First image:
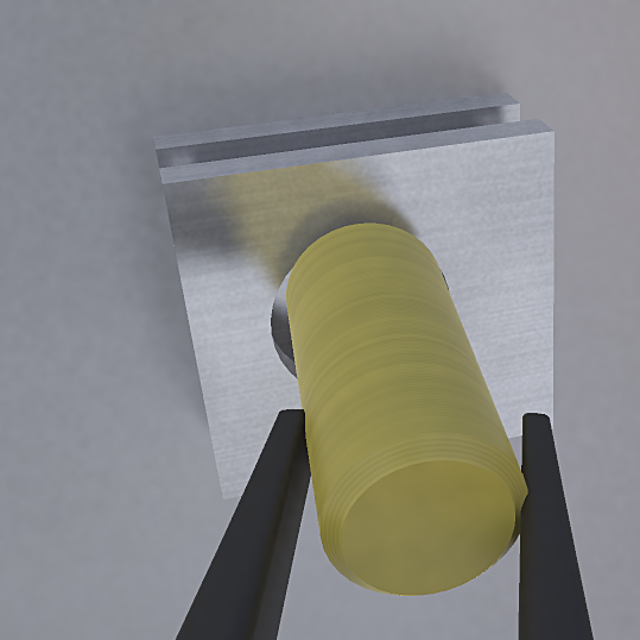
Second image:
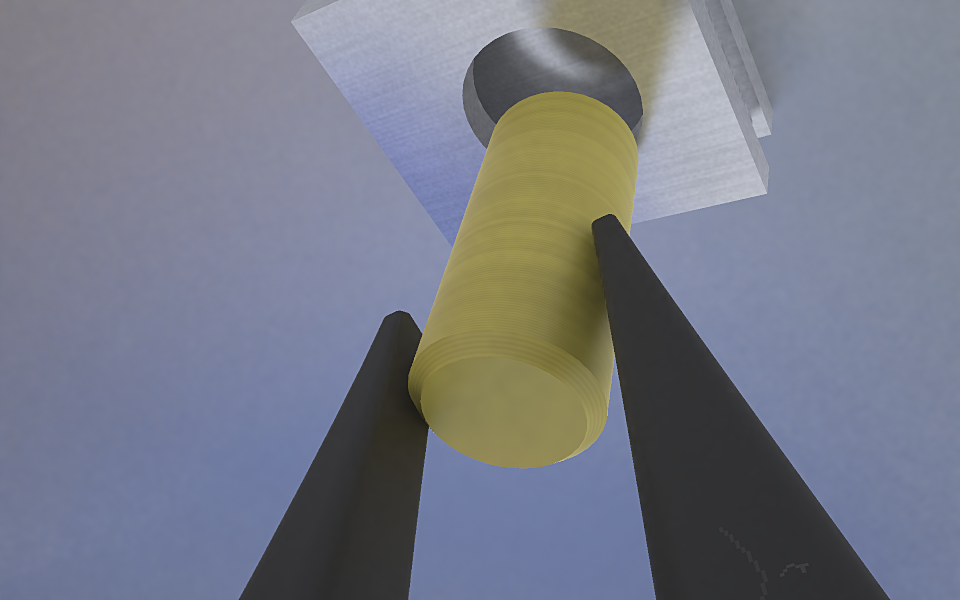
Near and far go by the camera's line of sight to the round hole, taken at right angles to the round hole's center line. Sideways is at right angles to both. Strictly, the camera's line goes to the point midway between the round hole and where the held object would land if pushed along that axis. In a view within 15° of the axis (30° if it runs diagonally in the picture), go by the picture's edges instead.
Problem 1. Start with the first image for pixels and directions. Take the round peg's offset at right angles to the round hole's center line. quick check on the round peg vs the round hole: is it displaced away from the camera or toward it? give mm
toward the camera, 5.9 mm
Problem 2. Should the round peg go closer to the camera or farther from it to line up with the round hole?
Farther
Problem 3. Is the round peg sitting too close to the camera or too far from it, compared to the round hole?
Too close
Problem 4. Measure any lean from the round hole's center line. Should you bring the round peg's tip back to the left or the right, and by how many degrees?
The left, 6°
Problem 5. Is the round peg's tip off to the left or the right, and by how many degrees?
The right, 6°
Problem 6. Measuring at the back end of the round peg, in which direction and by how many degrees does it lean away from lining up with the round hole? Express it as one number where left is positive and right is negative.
+6°
